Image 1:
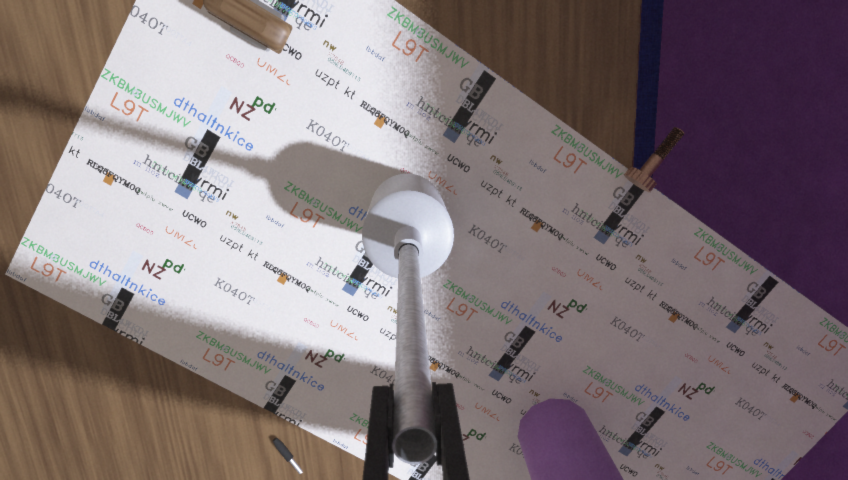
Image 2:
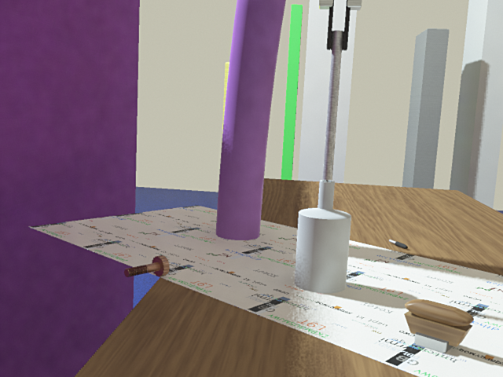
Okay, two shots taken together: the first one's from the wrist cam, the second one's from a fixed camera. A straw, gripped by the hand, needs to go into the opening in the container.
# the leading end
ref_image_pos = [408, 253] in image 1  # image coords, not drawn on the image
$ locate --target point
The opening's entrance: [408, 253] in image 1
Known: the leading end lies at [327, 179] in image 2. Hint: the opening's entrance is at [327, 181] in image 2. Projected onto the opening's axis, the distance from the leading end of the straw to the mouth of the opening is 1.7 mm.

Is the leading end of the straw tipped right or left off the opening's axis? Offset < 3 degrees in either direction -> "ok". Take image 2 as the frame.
ok
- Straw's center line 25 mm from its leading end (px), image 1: [409, 267]
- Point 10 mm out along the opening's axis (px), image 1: [408, 258]
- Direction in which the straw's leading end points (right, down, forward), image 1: [-0.04, -0.26, 0.96]
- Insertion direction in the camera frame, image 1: [-0.04, -0.26, 0.96]
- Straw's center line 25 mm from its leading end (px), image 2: [329, 157]
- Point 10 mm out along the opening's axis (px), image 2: [327, 172]
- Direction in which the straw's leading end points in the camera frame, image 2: [-0.05, 0.99, 0.14]
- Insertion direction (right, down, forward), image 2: [-0.05, 0.99, 0.14]
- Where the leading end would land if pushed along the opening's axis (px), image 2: [327, 181]
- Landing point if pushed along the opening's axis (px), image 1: [408, 253]
